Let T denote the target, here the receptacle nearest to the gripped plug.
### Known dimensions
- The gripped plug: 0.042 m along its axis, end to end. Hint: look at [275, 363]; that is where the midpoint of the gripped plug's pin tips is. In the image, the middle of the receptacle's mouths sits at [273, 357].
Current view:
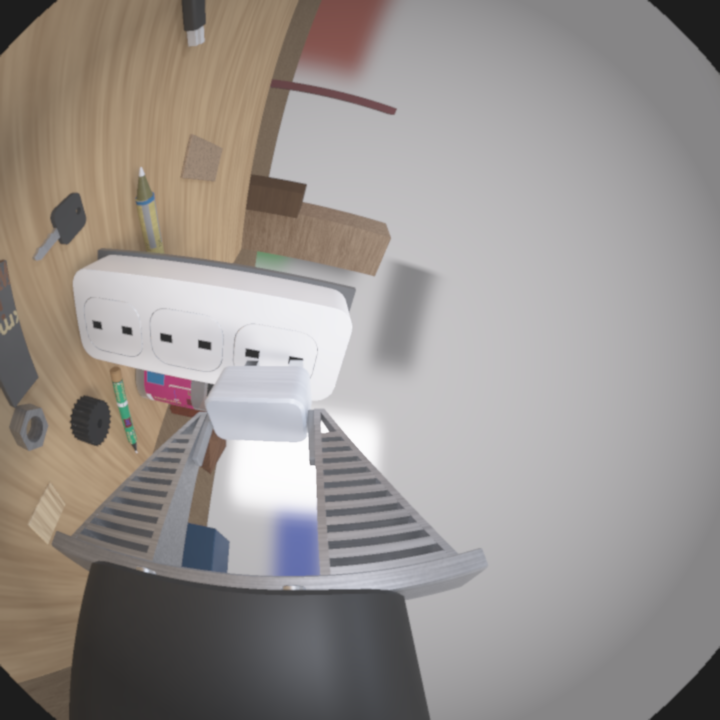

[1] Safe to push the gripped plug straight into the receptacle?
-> Not yet. Tilt the gripped plug's back end 5° right, pivoting on its leading end. Twist it 15° clockwise, as seen from its back end. Shift the gripped plug 1 mm left and 1 mm closer to the camera. Then push it straight in.
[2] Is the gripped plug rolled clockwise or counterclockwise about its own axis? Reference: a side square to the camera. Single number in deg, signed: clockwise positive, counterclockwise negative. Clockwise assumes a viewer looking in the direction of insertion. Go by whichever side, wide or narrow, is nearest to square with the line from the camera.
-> -24
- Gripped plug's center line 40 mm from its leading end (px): [255, 420]
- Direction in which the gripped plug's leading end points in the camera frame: [-0.03, -0.53, 0.85]
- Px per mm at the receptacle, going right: 2.0
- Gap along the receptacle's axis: 3 mm
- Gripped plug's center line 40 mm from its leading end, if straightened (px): [264, 421]
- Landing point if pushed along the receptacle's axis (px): [275, 360]
